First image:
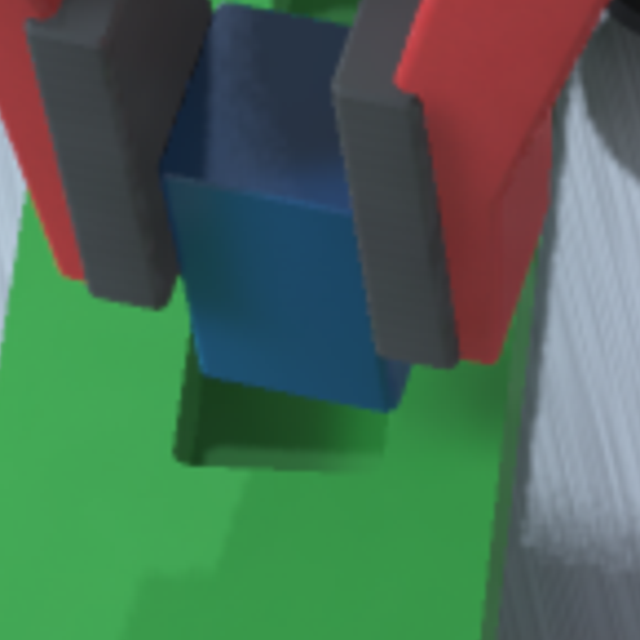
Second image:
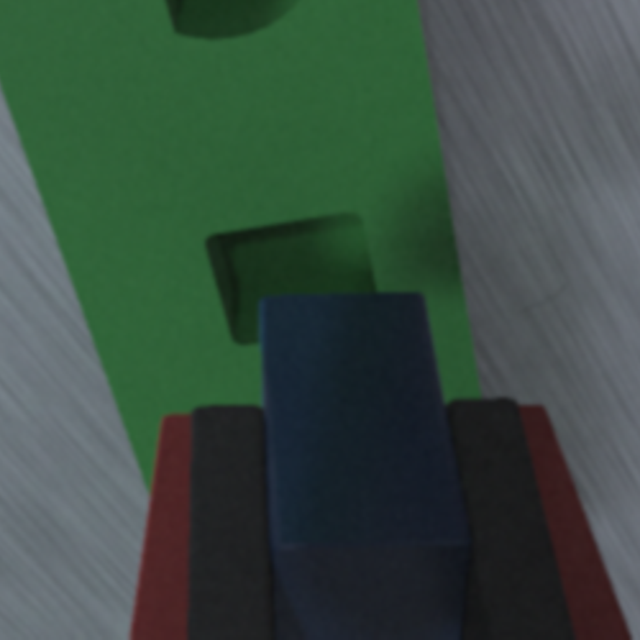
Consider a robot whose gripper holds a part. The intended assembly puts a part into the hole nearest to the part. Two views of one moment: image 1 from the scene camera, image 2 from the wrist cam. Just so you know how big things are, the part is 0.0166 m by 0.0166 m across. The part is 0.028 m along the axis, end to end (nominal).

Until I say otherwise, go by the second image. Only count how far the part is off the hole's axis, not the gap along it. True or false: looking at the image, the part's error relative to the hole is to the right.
True
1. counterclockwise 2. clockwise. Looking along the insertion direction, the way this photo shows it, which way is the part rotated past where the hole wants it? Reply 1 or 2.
2
